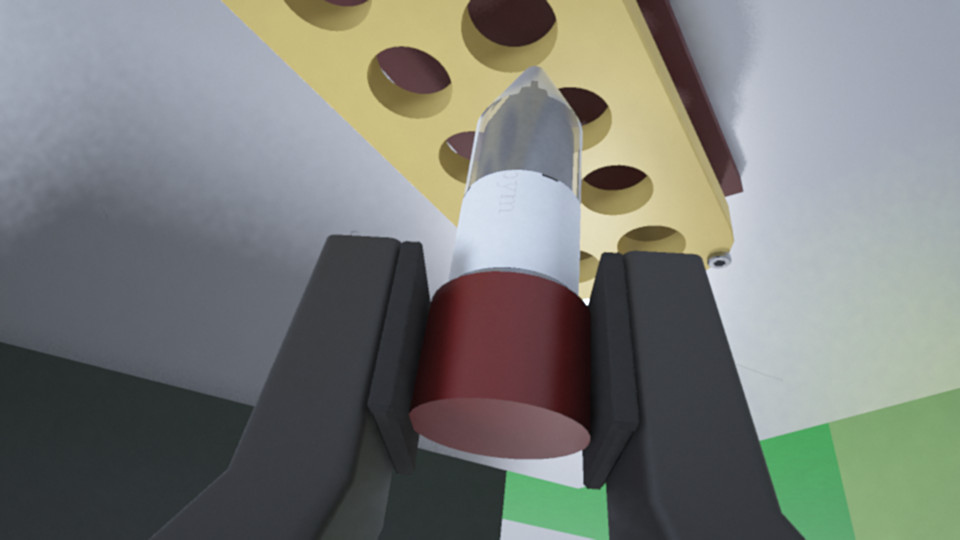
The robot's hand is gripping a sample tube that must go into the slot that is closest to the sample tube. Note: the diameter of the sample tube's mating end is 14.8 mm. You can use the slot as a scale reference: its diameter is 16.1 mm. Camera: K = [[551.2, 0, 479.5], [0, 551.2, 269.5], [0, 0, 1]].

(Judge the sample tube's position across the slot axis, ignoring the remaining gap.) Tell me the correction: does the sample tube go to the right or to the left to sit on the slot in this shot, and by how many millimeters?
To the left, 5 millimeters
